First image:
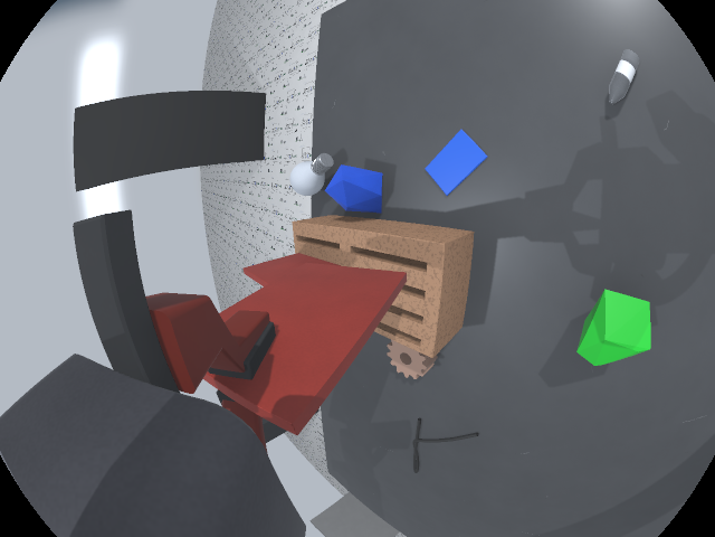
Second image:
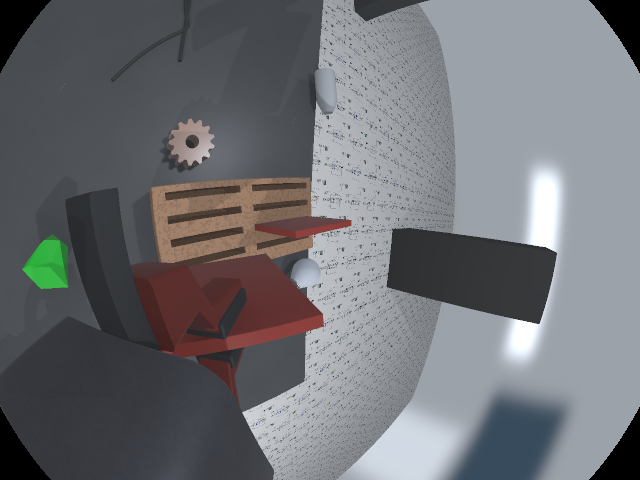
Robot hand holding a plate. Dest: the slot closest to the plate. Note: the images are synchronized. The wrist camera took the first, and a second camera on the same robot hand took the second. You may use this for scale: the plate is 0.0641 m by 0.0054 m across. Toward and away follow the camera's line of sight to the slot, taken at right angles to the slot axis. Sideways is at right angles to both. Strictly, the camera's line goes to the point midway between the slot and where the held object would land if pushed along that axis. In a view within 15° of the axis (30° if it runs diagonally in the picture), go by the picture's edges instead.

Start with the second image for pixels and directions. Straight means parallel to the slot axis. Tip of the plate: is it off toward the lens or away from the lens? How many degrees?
Away from the lens, 16.4°

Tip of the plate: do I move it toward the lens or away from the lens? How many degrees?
Toward the lens, 16.4°

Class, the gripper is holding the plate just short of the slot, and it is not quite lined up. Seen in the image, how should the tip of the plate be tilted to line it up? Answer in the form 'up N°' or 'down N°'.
down 12.5°

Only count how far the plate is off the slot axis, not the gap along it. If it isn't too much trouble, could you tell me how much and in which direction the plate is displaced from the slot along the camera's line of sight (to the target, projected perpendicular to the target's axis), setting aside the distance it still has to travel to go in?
1.3 mm toward the camera

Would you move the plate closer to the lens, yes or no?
No
